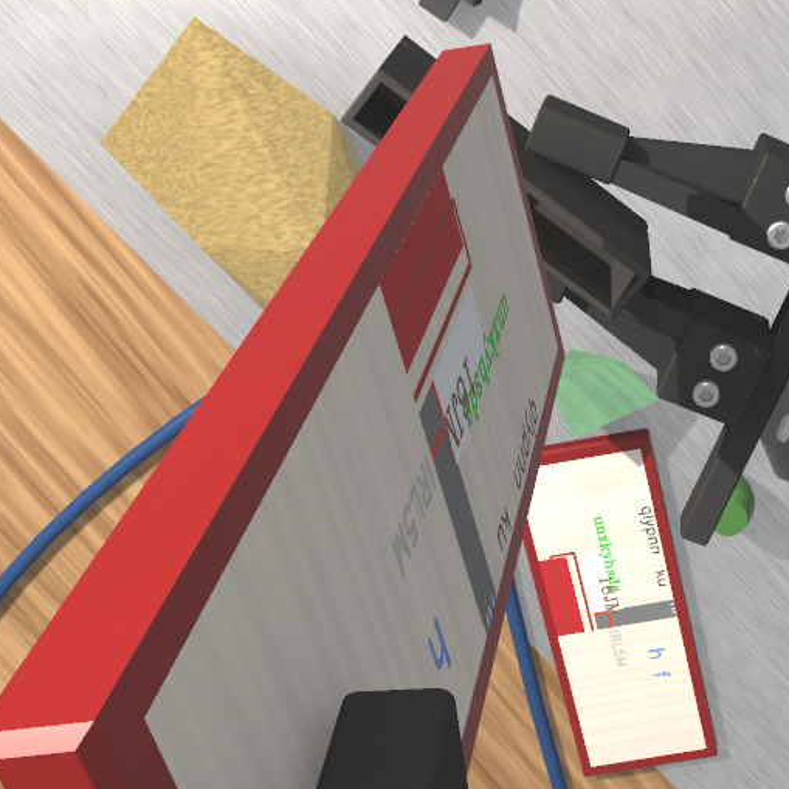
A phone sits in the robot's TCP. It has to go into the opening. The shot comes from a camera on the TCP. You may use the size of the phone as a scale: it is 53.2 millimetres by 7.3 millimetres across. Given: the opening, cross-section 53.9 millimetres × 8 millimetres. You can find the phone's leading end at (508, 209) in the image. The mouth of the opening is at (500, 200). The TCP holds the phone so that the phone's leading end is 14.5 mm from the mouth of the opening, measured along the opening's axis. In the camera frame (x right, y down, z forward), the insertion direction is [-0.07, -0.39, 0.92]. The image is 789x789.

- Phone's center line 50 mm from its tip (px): (448, 364)
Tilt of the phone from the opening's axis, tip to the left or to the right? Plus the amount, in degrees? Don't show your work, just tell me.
Right, 3.5°
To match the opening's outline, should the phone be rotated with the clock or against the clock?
against
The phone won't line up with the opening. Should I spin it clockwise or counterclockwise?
Spin it 40.7° counterclockwise.
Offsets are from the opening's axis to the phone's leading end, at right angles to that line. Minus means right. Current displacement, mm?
-2 mm
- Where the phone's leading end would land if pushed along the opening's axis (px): (514, 183)
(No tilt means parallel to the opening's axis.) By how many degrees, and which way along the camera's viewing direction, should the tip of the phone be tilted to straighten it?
6.6° away from the camera
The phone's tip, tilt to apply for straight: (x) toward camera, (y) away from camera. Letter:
y
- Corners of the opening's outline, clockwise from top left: (380, 81), (640, 277), (611, 310), (352, 119)
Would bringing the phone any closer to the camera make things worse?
Yes
